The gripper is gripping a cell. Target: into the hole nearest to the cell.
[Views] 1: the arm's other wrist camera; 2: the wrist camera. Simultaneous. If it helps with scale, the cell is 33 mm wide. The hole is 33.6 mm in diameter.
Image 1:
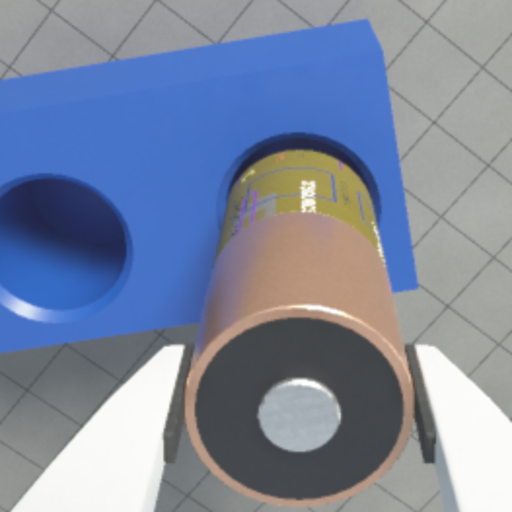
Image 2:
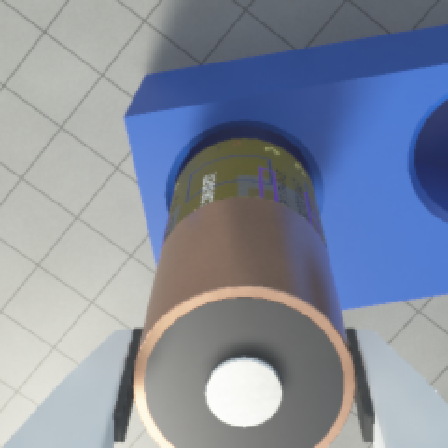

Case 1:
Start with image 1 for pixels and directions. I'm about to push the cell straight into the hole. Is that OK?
Yes. It's lined up and straight, so push it straight in.
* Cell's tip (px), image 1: (299, 220)
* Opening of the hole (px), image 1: (298, 210)
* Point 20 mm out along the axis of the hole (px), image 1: (298, 254)
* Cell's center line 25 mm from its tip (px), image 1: (299, 279)
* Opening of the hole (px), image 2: (244, 196)
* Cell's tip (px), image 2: (244, 205)
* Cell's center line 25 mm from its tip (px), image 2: (244, 261)
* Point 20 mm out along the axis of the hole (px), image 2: (245, 236)
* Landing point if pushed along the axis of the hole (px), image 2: (244, 196)
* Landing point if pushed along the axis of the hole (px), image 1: (299, 210)
